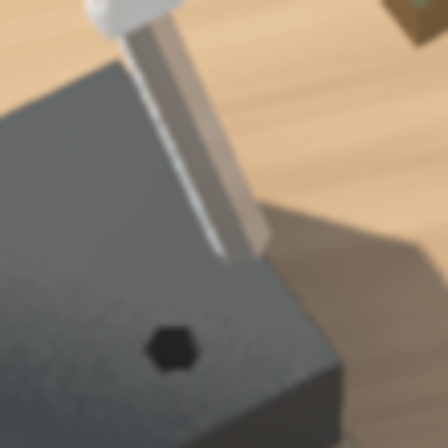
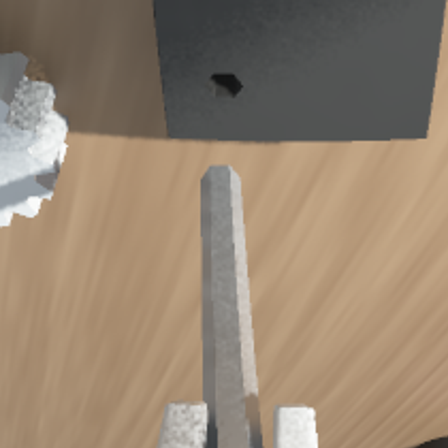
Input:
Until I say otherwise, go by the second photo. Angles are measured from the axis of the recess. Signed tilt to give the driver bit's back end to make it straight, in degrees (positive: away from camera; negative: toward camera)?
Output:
+14°

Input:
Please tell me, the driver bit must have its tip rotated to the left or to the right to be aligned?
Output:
To the right.

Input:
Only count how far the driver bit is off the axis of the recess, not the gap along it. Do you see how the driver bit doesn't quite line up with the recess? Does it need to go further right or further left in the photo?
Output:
It needs to go further left.

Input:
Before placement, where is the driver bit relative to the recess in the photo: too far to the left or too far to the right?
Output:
It's too far to the right.

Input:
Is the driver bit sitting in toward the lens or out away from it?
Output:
out

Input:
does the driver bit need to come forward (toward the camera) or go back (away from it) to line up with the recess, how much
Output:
forward, 6.9 mm

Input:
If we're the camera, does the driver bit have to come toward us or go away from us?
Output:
toward us
